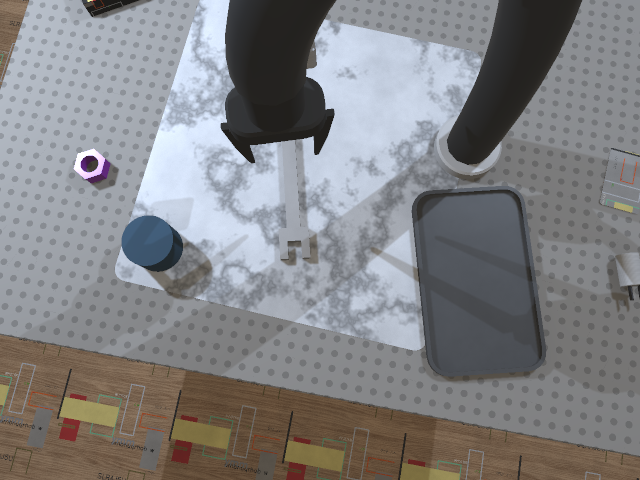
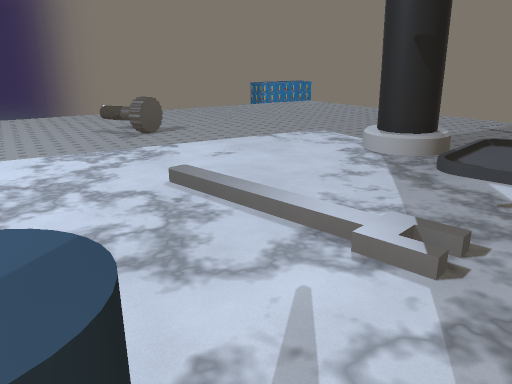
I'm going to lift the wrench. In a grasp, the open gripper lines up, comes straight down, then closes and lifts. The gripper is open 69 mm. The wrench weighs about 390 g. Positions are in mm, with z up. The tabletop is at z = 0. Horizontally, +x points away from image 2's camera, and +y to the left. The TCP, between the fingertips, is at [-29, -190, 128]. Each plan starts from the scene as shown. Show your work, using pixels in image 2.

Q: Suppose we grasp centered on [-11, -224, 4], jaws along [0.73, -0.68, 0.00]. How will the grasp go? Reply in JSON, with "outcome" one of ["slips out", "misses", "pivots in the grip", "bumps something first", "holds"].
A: Open fingertips: [309, 211] and [365, 186]
Their height above the table: 4 mm
Way in: a finger hits the wrench at [307, 201].
Answer: {"outcome": "bumps something first"}

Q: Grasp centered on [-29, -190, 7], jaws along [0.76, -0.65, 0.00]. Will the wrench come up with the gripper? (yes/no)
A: Open fingertips: [252, 220] and [319, 191]
Their height above the table: 7 mm
Way in: clear.
The fingers overlap it by 4 mm from their tips.
Width at the pads: 17 mm
Once gripped, the pads press on it head-on.
Weight: about 390 g
Center of mass: [288, 205], 1 mm horizontally from the middle of where it's gripped
The pads can hold that.
Answer: yes

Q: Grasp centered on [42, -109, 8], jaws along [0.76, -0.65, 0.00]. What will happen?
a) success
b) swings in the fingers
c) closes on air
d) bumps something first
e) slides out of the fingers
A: Open fingertips: [141, 183] and [211, 166]
Their height above the table: 8 mm
Way in: clear.
The fingers overlap it by 3 mm from their tips.
Width at the pads: 17 mm
Once gripped, the pads press on it head-on.
Weight: about 390 g
Center of mass: [288, 205], 106 mm horizontally from the middle of where it's gripped
That's more twist than the pads can resist.
Answer: b

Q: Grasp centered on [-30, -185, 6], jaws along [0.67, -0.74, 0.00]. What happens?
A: Open fingertips: [239, 219] and [318, 193]
Their height above the table: 6 mm
Way in: clear.
The fingers overlap it by 5 mm from their tips.
Width at the pads: 18 mm
Once gripped, the pads press on it head-on.
Weight: about 390 g
Center of mass: [288, 205], 1 mm horizontally from the middle of where it's gripped
The pads can hold that.
Answer: It's held firmly, and lifts cleanly.

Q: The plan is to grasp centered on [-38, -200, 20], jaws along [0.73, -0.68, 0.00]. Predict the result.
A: Open fingertips: [270, 202] and [340, 176]
Their height above the table: 20 mm
Way in: clear.
Between the pads: nothing. They close 9 mm short of it.
Answer: The fingers miss it, and close on air.
